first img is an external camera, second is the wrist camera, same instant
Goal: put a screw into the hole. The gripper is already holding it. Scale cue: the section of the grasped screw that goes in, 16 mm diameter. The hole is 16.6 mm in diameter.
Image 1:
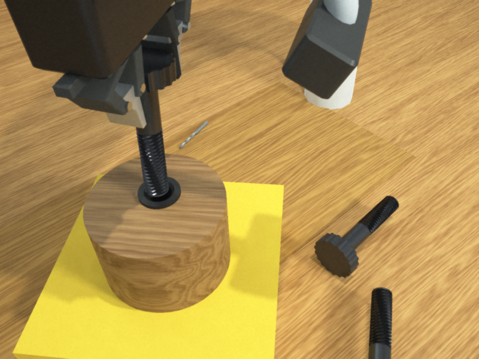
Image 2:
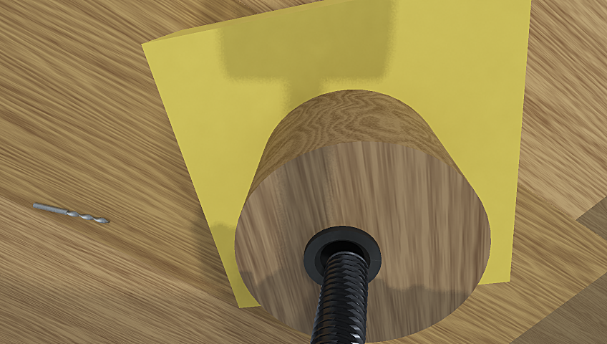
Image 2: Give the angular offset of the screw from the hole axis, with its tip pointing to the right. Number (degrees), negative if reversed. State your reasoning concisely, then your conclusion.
Tip at [347, 266]
30 mm back along its center line: [338, 336]
If it were straight, that would be at [352, 337]
The difference has a component of 13.6 px to the left
At about 3.41 px/mm, that's 13.6 / 3.41 = 4.0 mm
Its rear end leans asin(4.0 / 30) = 8° that way, so its tip points to the right
So: +8
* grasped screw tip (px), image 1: [157, 190]
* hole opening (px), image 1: [159, 190]
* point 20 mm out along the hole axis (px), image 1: [154, 168]
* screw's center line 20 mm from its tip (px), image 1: [153, 165]
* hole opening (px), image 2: [342, 262]
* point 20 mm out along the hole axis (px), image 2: [344, 303]
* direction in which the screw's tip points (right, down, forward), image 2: [0.19, -0.46, 0.87]
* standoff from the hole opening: 2.2 mm
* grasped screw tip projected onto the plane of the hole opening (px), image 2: [346, 262]
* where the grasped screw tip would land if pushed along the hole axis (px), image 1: [157, 192]
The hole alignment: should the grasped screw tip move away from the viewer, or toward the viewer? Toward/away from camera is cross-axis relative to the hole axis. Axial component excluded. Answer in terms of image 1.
away
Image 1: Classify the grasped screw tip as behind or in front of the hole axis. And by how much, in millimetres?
1.3 mm in front
